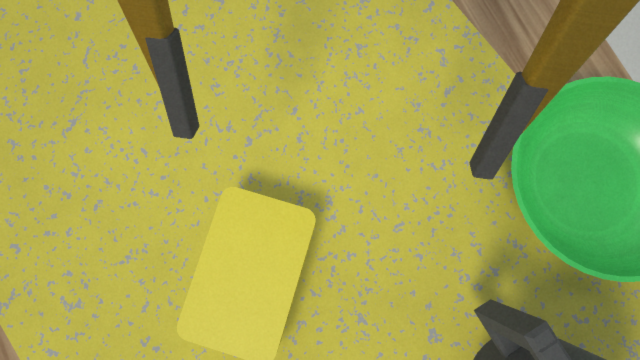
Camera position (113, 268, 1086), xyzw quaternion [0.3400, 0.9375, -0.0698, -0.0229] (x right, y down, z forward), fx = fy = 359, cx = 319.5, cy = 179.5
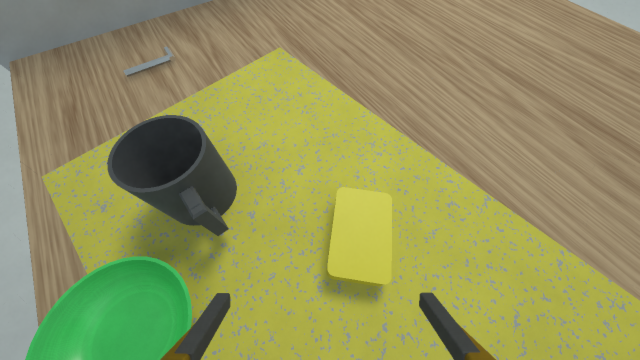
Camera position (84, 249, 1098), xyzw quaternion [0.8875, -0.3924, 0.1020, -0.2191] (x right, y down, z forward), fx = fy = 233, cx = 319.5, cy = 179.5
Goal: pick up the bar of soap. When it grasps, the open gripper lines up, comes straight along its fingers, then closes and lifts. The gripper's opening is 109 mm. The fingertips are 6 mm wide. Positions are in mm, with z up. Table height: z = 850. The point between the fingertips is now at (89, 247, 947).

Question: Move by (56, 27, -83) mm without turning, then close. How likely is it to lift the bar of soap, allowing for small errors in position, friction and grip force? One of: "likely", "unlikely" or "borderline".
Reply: likely
